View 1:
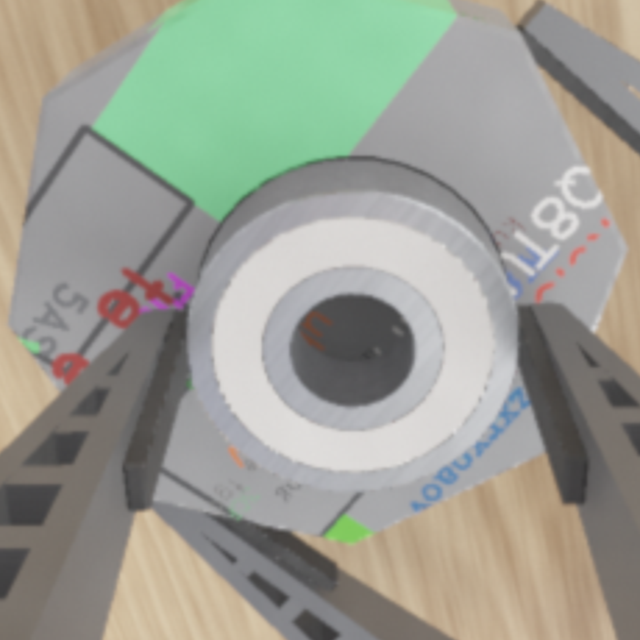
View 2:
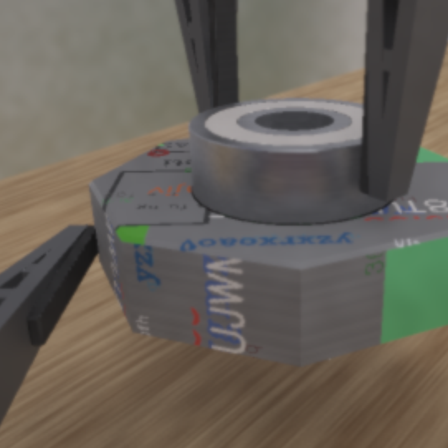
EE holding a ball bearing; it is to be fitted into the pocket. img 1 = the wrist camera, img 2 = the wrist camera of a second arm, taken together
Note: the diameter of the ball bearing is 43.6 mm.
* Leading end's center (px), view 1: (352, 308)
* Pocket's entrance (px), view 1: (352, 308)
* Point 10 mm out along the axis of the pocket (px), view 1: (352, 337)
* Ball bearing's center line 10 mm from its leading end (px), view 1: (352, 338)
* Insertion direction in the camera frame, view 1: [0.01, -0.42, 0.91]
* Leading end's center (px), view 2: (294, 184)
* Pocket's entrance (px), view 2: (294, 185)
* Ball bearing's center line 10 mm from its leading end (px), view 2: (294, 139)
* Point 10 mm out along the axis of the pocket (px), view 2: (294, 139)
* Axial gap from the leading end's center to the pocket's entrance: 0 mm
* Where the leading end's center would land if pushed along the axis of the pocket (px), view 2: (294, 185)
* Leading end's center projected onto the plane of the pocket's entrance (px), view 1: (352, 308)
